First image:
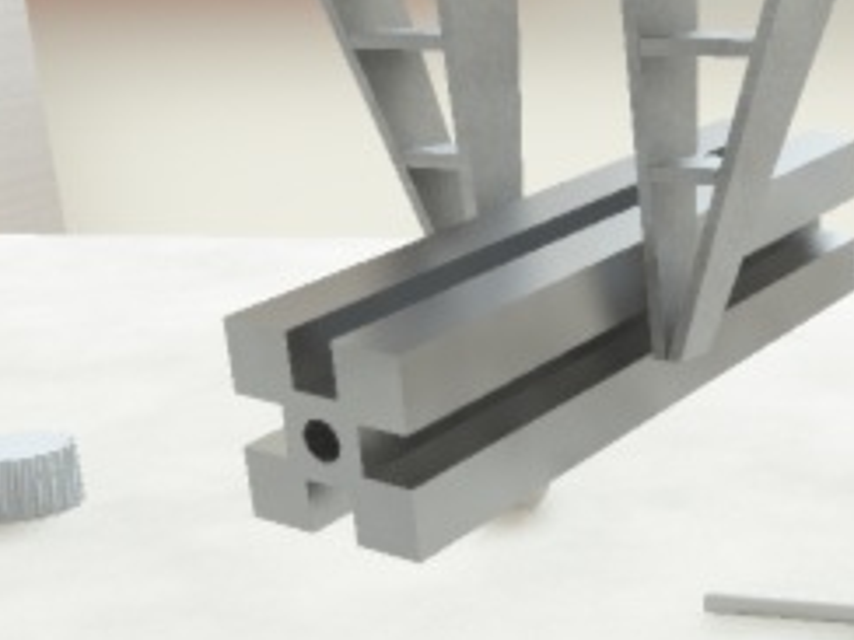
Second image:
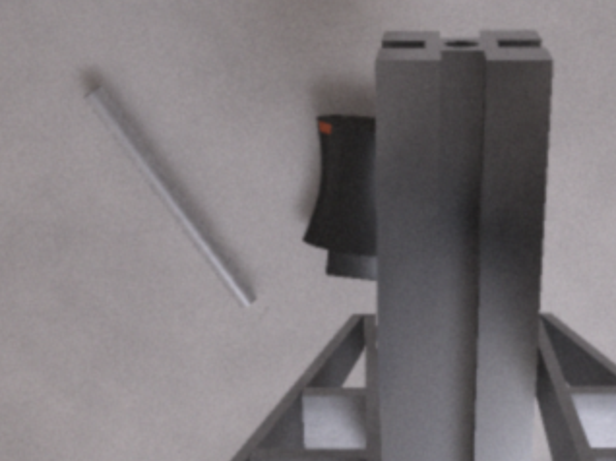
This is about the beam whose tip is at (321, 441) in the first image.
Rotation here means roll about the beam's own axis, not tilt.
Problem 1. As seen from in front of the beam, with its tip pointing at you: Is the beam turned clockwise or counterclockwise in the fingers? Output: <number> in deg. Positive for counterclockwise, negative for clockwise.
-4.8

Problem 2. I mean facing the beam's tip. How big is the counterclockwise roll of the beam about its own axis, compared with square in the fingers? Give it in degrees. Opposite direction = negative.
-4.8
